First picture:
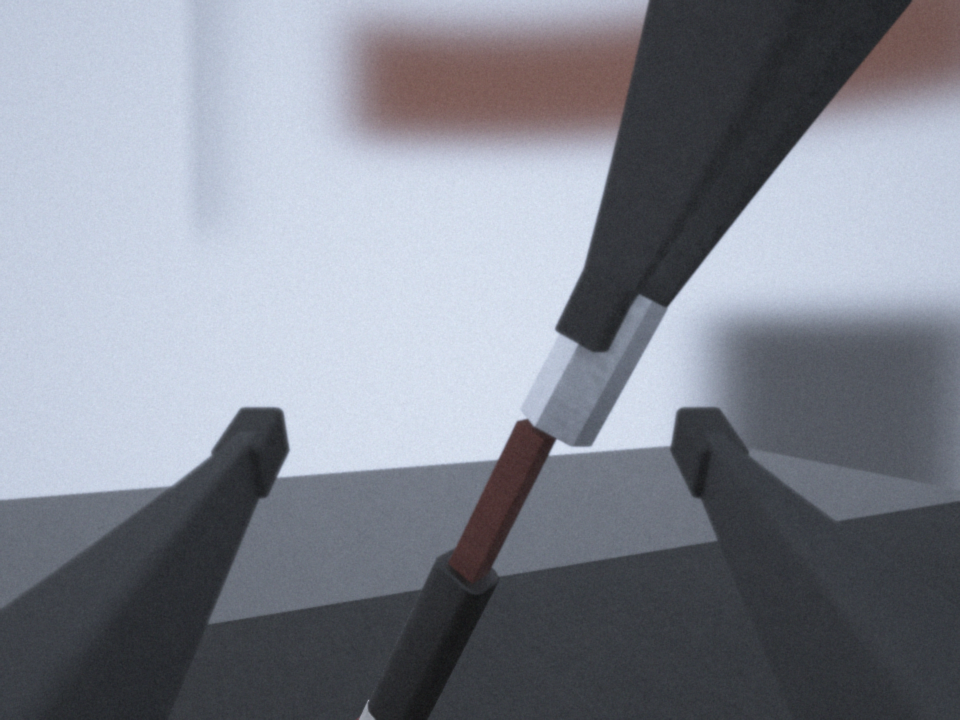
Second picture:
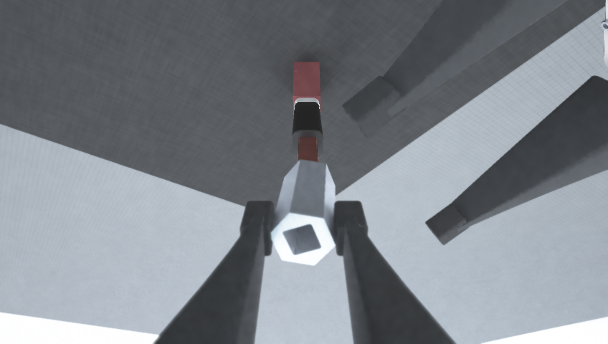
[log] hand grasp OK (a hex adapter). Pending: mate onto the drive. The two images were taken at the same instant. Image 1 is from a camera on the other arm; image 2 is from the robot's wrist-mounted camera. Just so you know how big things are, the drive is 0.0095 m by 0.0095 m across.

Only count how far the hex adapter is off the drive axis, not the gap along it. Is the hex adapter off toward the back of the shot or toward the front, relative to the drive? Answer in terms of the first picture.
Toward the front
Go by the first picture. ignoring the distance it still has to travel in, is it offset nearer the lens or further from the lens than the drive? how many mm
nearer the lens, 1.9 mm
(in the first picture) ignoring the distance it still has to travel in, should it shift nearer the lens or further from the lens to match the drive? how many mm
further from the lens, 1.9 mm
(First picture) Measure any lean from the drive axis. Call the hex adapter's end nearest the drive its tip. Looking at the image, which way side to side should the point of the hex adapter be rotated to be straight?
Right
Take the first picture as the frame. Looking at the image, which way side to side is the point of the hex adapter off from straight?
Left
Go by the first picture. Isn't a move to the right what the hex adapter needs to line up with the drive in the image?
No
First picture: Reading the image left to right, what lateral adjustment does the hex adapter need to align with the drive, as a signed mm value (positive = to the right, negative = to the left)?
-4.1 mm
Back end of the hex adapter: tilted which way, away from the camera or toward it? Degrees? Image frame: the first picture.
Away from the camera, 4°
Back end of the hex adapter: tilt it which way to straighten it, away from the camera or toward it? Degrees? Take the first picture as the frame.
Toward the camera, 4°
